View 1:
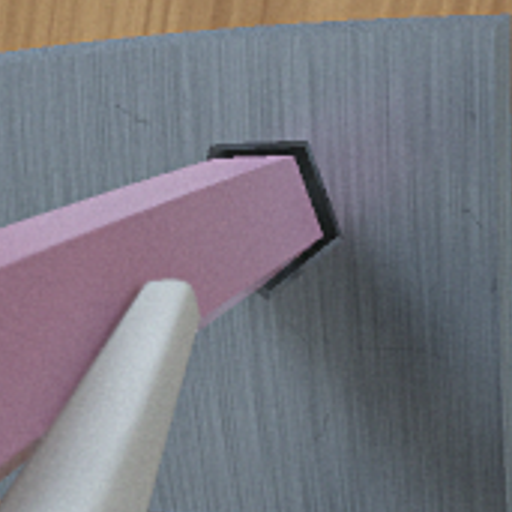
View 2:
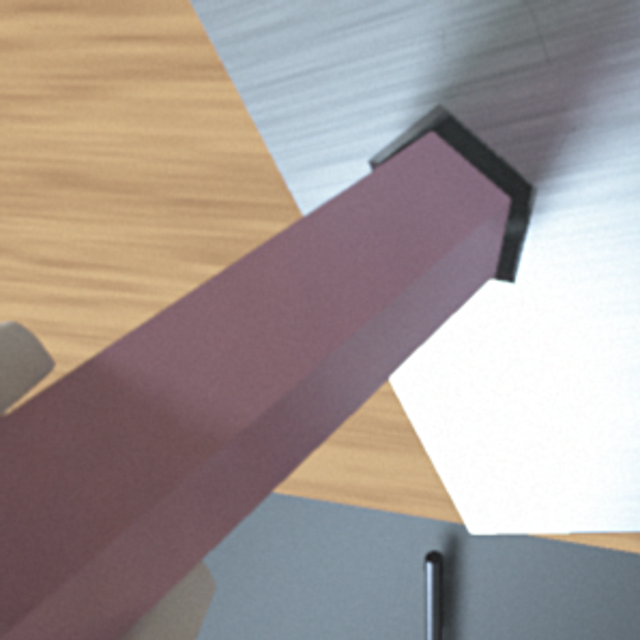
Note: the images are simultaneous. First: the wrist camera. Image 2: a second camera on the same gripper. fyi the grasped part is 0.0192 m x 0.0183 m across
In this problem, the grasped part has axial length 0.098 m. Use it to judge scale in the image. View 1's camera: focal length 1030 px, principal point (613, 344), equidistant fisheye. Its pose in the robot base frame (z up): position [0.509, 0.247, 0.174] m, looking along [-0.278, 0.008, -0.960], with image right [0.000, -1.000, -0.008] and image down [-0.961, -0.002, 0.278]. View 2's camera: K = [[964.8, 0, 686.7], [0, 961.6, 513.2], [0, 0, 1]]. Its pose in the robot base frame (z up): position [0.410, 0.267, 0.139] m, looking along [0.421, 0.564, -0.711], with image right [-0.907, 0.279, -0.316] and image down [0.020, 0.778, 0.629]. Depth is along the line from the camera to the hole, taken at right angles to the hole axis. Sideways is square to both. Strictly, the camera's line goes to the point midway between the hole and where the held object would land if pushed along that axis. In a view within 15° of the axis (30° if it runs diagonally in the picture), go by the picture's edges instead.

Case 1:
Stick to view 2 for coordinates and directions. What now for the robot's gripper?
It's lined up and straight, so push it straight in.
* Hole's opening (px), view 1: (262, 214)
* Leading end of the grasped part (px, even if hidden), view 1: (258, 214)
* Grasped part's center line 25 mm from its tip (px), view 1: (190, 248)
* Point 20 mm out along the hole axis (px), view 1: (209, 240)
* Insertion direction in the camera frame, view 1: [0.01, -0.28, 0.96]
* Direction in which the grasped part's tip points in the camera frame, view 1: [0.00, -0.28, 0.96]
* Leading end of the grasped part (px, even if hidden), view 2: (448, 208)
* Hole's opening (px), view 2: (455, 204)
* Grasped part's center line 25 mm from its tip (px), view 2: (334, 299)
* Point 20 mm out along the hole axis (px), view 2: (369, 274)
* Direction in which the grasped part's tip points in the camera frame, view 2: [0.32, -0.62, 0.72]
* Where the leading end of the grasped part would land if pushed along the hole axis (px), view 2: (453, 204)
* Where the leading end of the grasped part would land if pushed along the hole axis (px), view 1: (262, 212)
